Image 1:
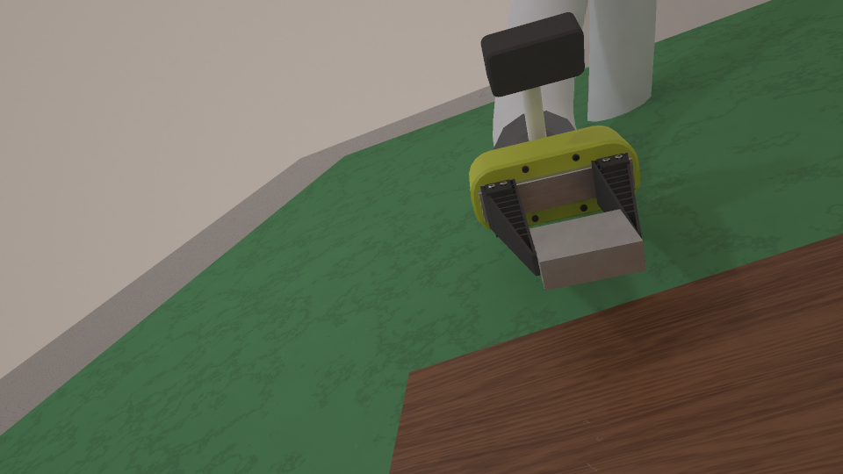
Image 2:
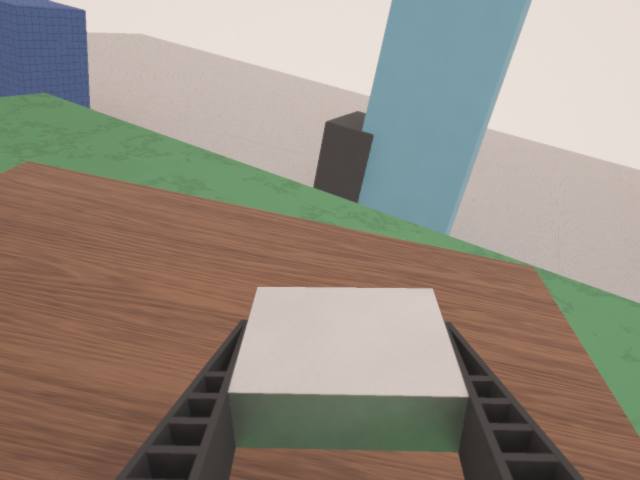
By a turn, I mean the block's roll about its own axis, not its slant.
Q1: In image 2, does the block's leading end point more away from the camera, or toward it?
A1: away
